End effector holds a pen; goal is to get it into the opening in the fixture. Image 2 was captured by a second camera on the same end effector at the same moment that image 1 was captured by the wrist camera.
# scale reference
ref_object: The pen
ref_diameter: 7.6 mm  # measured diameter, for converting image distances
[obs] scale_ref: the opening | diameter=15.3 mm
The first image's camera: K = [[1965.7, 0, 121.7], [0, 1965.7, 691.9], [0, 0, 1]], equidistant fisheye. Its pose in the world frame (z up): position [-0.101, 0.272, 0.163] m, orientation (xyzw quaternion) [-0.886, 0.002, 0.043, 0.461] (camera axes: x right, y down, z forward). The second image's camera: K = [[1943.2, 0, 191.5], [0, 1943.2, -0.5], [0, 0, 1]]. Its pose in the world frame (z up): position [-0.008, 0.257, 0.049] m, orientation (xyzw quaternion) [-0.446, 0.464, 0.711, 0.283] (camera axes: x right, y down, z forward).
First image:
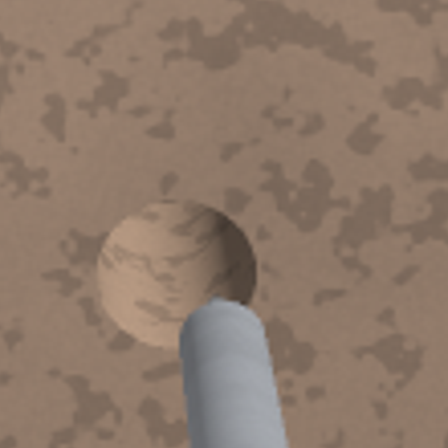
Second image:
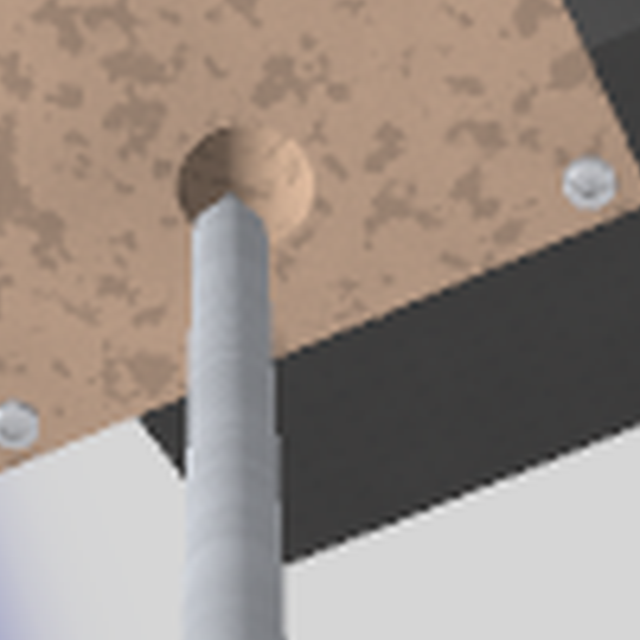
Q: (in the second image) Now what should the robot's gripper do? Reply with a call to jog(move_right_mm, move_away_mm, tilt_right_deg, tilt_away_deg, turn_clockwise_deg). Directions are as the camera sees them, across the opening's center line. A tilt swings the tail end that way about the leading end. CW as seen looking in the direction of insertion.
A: jog(1.7, 2.8, 0, 0, 0)
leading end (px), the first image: (215, 298)
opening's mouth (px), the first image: (176, 275)
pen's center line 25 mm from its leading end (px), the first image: (234, 421)
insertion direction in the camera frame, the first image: [-0.02, -0.57, 0.82]
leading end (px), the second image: (229, 194)
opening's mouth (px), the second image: (245, 187)
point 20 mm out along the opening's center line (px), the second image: (247, 276)
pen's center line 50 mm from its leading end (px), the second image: (232, 469)
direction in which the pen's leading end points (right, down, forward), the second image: [0.01, -0.36, 0.93]
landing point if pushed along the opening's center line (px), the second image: (229, 164)
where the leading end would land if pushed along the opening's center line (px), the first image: (210, 269)
